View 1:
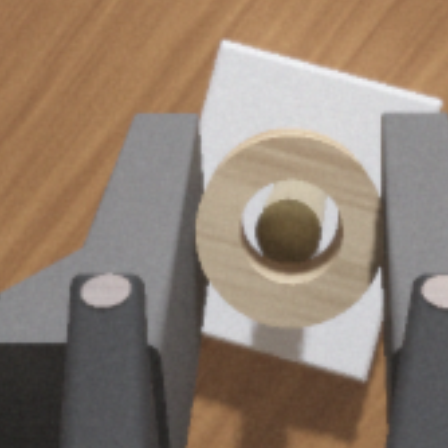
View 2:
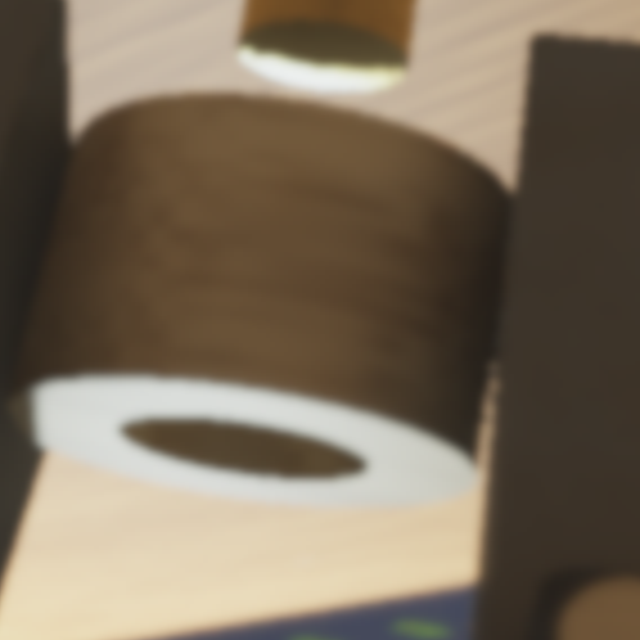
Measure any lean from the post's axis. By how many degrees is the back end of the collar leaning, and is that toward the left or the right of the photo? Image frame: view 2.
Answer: 3°, toward the left.

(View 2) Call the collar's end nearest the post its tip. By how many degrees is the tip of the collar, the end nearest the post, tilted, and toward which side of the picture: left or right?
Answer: 3° to the right

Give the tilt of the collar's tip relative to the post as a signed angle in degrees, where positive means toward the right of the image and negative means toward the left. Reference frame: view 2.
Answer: +3°

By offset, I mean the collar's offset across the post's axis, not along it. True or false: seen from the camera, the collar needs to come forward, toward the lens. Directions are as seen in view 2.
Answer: True
